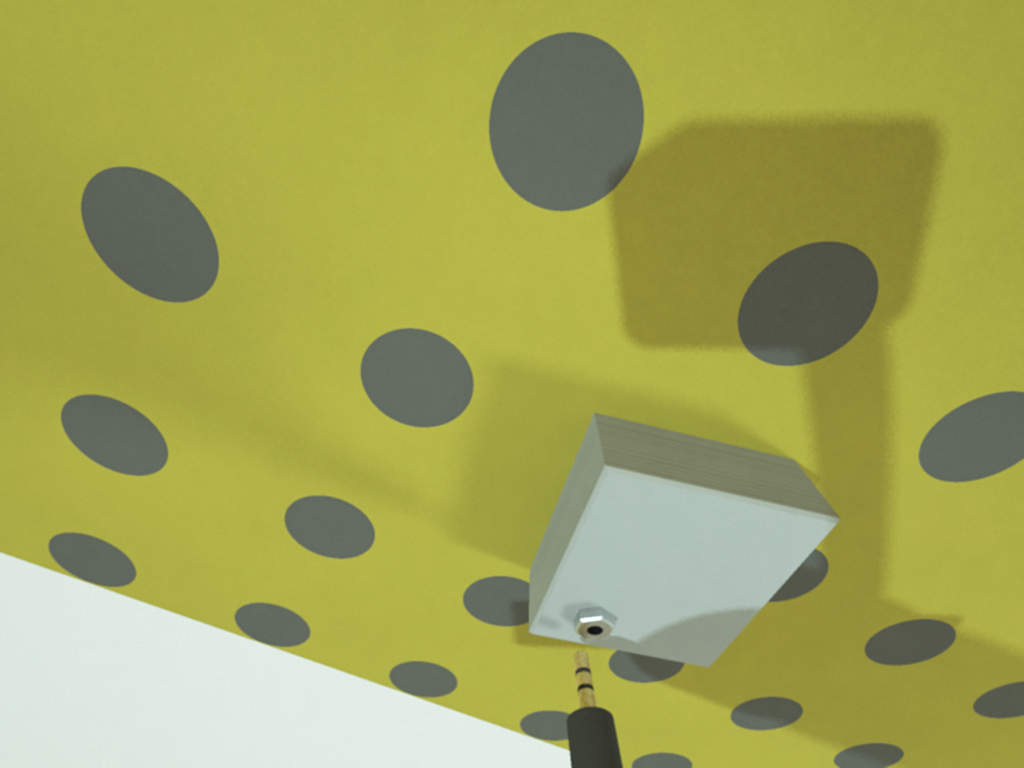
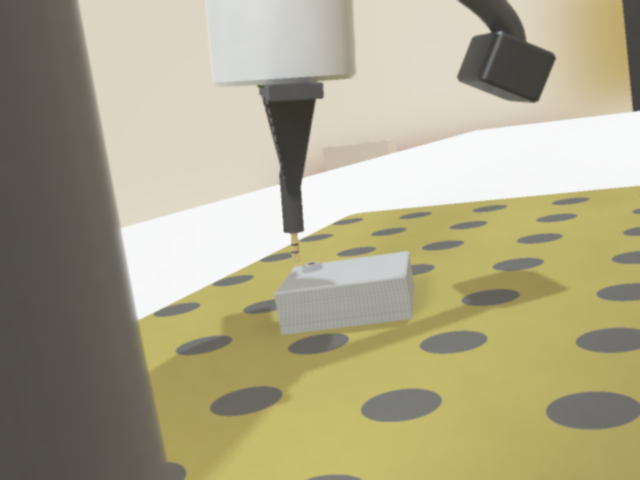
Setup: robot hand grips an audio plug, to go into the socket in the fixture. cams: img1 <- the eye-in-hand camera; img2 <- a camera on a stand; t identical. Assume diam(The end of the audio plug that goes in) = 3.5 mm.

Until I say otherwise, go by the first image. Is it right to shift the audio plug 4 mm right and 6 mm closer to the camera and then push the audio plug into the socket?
No. Swing the audio plug's tail end 3° left and 5° farther from the camera, pivoting on its tip. Then make that move, and slide it straight in.
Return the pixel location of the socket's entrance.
[594, 630]
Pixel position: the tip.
[580, 653]
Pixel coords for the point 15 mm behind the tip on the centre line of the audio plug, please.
[590, 726]
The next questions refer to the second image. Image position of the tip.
[296, 261]
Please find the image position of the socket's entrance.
[311, 263]
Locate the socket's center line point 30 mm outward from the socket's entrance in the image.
[300, 198]
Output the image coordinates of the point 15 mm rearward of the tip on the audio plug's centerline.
[293, 229]
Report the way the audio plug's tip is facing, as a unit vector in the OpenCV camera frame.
[0.06, 0.97, 0.21]
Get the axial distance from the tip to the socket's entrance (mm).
2
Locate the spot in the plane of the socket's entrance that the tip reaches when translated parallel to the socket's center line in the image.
[296, 265]
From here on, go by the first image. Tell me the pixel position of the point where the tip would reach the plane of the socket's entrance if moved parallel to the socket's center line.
[579, 646]
